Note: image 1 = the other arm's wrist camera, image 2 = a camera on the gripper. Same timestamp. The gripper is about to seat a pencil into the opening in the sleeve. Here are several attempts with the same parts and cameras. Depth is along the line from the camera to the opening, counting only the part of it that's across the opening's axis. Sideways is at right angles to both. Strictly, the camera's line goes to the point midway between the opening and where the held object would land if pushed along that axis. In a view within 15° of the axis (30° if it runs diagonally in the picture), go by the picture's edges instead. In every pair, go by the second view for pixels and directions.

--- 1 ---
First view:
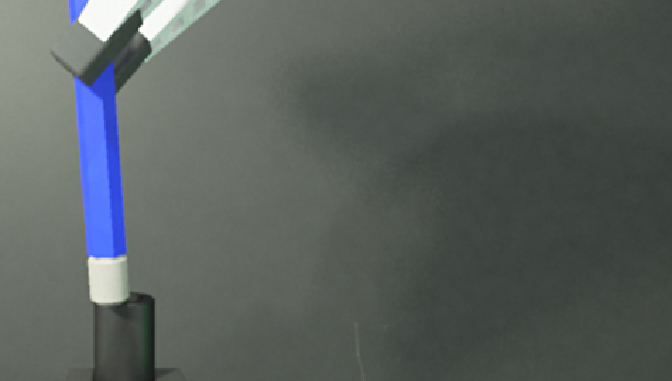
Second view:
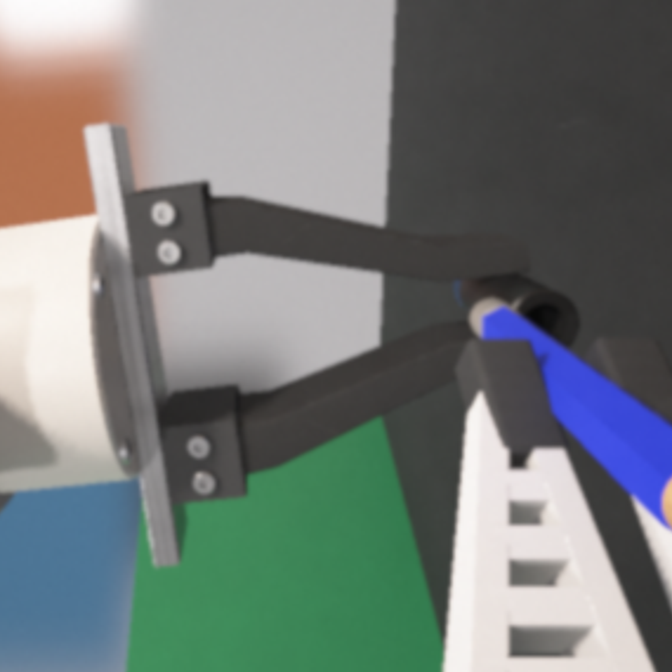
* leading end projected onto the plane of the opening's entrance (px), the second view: [489, 316]

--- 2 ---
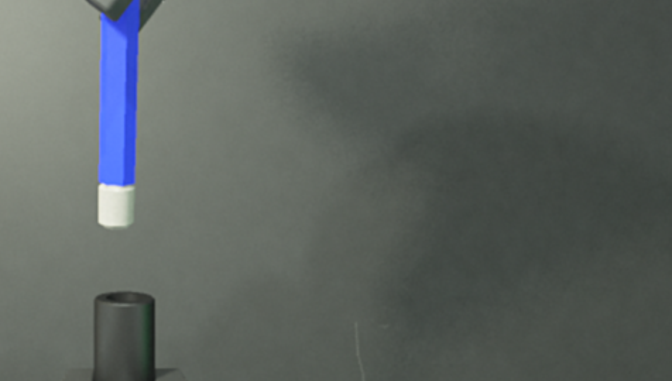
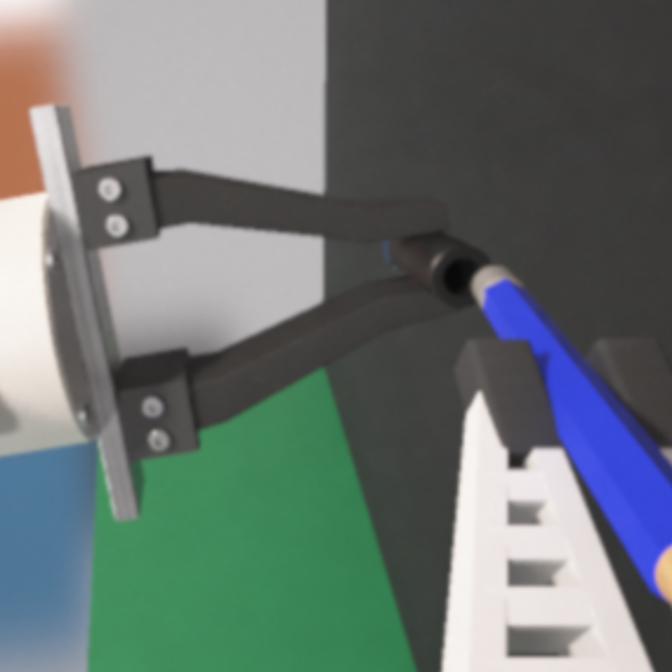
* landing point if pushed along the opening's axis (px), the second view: [463, 267]

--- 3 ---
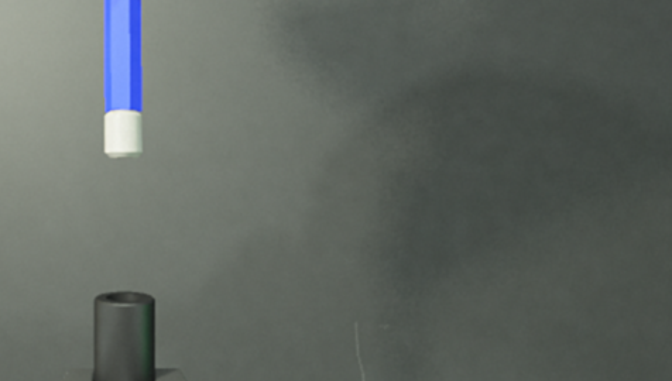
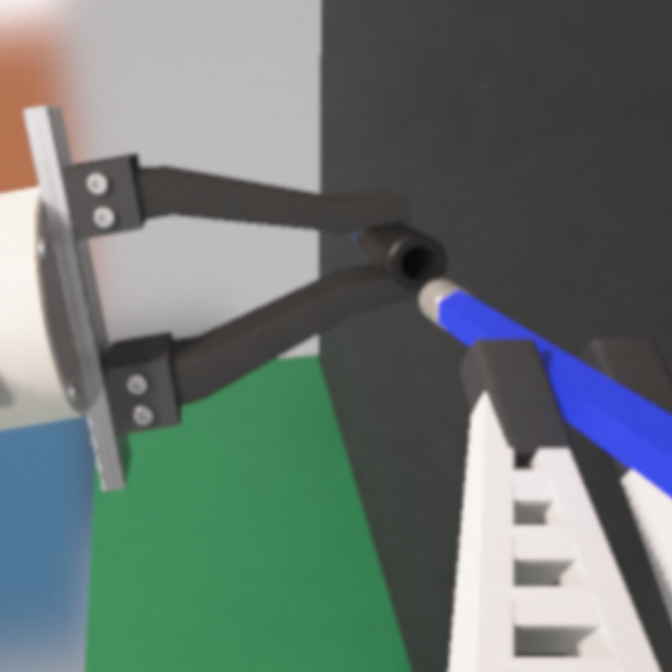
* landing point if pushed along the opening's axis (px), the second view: [395, 266]

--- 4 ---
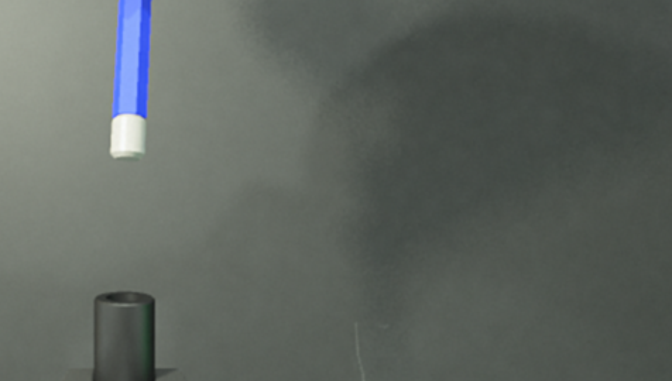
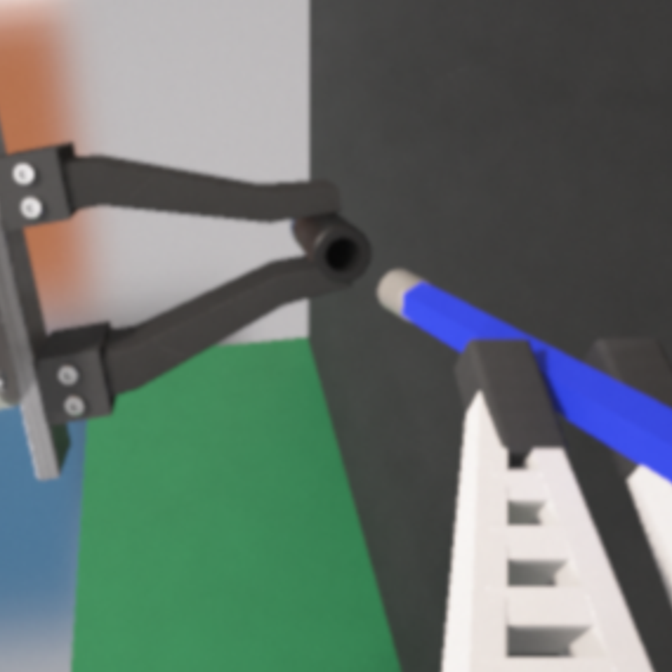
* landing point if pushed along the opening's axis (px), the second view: [359, 254]

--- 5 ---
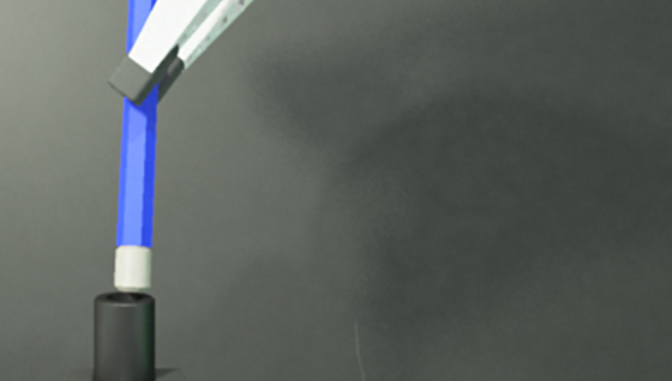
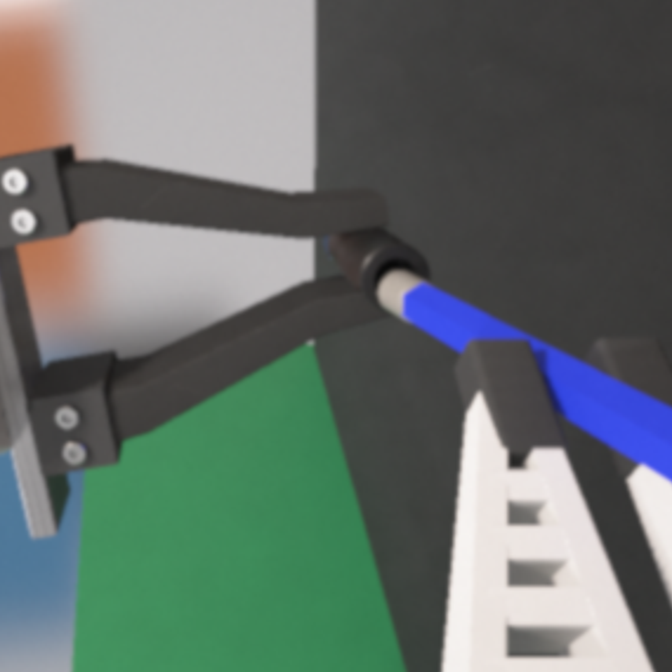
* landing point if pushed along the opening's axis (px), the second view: [393, 287]
